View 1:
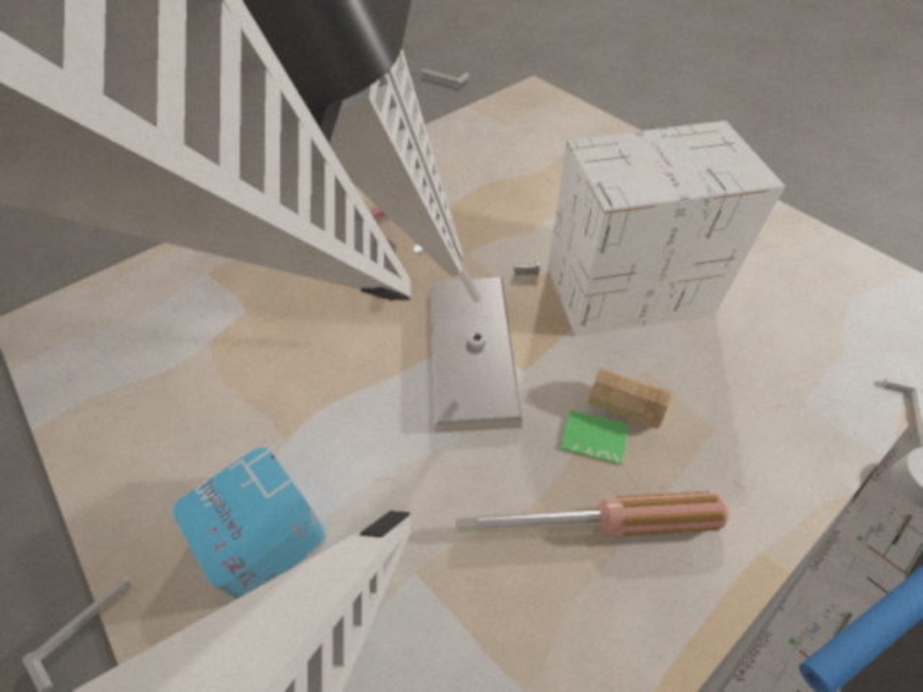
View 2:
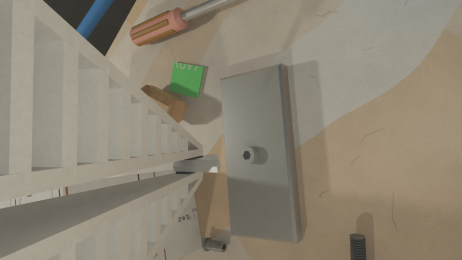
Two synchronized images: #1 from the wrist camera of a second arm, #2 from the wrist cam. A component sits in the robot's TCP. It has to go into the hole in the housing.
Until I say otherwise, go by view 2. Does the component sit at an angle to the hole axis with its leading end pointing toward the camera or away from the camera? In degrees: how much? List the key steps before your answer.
If it were straight, the component would be seen about 38° from end-on
It's seen about 18° from end-on
Its rear end leans 38 - 18 = 20° toward the camera, so its leading end points away from the camera
Answer: Away, 20 deg

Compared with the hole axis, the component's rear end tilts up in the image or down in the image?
Down

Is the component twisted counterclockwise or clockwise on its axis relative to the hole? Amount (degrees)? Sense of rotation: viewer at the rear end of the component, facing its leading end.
Can't tell exactly from this view: probably between 26 deg clockwise and 8 deg counterclockwise. I'd look again from closer, or from another side.
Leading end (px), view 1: (477, 299)
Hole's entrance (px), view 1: (476, 337)
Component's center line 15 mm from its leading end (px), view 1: (467, 281)
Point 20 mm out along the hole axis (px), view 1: (477, 314)
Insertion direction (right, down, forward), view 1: [0.02, 0.61, 0.79]
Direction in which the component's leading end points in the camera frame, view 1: [0.37, 0.57, 0.73]
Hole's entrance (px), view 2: (246, 155)
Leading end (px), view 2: (214, 158)
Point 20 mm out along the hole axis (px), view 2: (228, 157)
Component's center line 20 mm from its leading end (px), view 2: (202, 161)
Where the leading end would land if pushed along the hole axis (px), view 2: (246, 155)
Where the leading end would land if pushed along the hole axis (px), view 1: (477, 336)

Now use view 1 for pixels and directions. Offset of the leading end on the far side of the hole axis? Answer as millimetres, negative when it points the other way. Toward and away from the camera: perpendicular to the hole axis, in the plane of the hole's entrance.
0.1
